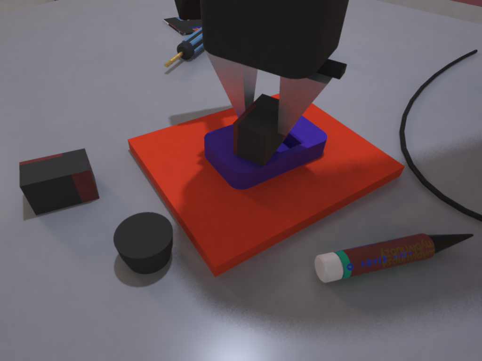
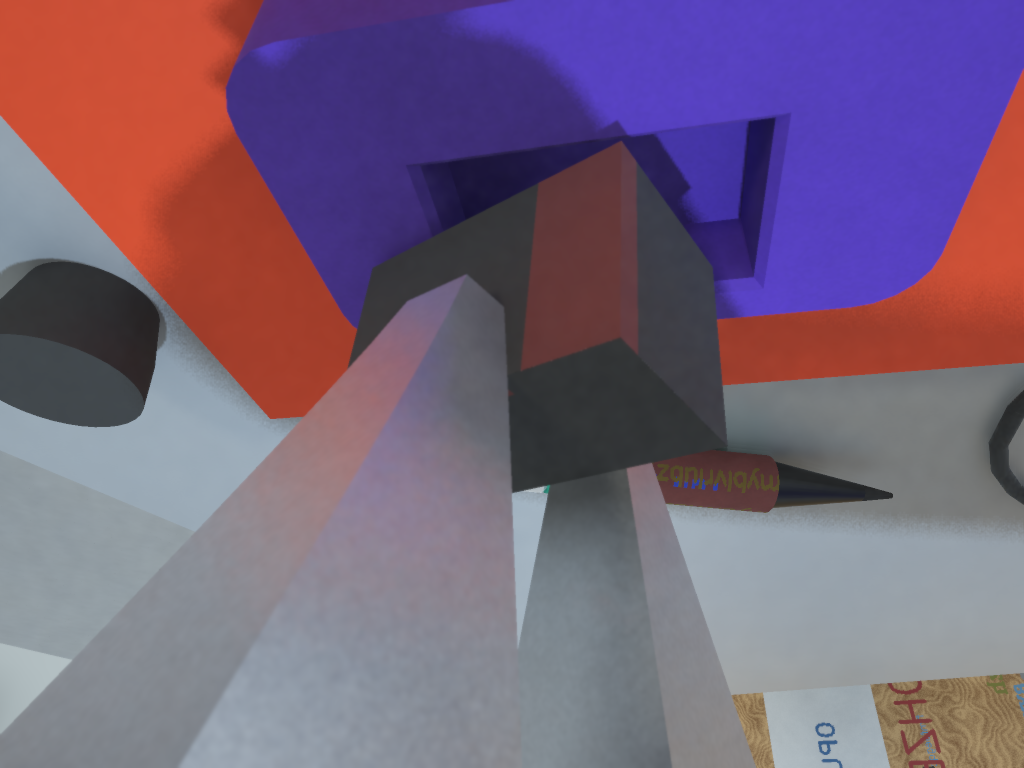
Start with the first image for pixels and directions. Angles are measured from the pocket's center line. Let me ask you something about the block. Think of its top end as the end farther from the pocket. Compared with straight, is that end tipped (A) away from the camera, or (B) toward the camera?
B
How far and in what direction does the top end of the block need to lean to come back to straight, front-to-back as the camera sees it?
4° away from the camera
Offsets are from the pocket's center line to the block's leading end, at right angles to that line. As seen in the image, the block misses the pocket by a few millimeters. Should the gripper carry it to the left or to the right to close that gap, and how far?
To the right, 5.3 mm
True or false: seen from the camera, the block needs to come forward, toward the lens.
False
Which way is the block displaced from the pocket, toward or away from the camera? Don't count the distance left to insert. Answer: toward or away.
toward
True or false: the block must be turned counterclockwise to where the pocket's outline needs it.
False
